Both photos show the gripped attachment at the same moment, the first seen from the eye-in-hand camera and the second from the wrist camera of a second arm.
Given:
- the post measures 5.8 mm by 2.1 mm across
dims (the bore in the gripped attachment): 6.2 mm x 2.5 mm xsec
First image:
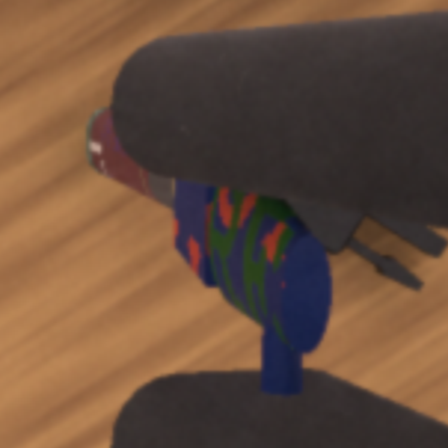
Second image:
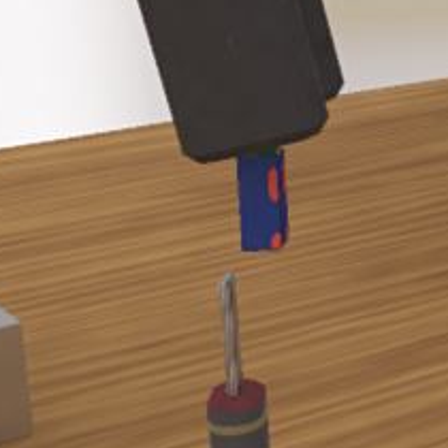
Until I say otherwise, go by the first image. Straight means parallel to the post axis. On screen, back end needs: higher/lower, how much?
Higher, 6.5°
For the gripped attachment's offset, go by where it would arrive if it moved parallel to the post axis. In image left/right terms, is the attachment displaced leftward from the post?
Yes
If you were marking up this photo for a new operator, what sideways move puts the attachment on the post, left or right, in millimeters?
Right, 6.8 mm
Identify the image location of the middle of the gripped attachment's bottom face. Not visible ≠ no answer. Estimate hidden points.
(205, 198)
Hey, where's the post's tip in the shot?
(260, 188)
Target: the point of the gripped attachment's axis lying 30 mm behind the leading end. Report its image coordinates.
(283, 272)
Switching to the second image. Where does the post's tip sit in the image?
(226, 276)
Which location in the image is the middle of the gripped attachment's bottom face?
(266, 245)
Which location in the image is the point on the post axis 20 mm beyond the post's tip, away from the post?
(217, 160)
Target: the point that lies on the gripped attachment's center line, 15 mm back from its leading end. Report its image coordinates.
(260, 156)
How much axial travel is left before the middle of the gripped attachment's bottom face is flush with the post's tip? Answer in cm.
0.49 cm
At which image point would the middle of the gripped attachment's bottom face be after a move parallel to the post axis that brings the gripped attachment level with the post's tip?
(268, 273)
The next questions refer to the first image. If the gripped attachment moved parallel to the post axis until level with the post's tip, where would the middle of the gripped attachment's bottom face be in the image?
(196, 194)
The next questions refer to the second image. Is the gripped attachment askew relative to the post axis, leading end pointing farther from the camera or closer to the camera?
Closer
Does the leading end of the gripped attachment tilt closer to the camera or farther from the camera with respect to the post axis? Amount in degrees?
Closer, 6.4°
